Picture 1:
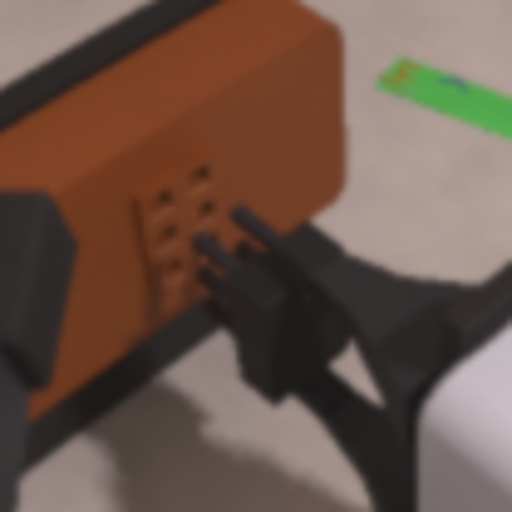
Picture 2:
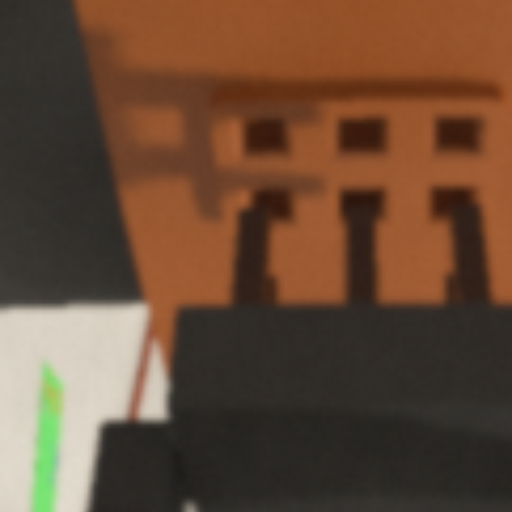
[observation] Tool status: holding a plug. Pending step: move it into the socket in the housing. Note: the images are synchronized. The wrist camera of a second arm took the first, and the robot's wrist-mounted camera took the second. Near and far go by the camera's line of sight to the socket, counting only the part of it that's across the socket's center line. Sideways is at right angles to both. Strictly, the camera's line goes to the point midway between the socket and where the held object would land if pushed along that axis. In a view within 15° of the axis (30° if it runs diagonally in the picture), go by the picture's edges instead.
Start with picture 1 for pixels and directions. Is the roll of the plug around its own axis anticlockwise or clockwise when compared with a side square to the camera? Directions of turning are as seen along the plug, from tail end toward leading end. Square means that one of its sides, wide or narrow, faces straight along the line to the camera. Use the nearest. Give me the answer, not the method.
Clockwise
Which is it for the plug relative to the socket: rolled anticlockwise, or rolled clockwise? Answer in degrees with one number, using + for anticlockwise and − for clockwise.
0
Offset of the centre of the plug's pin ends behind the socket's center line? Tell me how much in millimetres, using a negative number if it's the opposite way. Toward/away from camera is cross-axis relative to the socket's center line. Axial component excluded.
-0.4
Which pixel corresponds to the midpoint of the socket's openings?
[186, 226]
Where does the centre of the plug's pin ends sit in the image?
[221, 259]
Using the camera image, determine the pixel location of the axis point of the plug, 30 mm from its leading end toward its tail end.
[305, 328]
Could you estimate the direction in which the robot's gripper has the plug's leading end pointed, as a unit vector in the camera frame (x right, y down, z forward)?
[-0.76, -0.51, 0.41]
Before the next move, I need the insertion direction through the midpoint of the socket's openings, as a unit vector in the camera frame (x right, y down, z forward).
[-0.76, -0.51, 0.41]
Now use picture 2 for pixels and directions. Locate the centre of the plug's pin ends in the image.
[360, 250]
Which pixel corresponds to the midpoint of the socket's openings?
[359, 173]
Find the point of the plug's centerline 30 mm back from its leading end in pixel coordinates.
[363, 468]
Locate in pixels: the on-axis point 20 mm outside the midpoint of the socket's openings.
[361, 291]
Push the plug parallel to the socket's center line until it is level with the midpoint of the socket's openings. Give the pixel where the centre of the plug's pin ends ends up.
[359, 168]
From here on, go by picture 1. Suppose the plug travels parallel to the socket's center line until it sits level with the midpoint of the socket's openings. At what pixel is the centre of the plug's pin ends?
[183, 228]
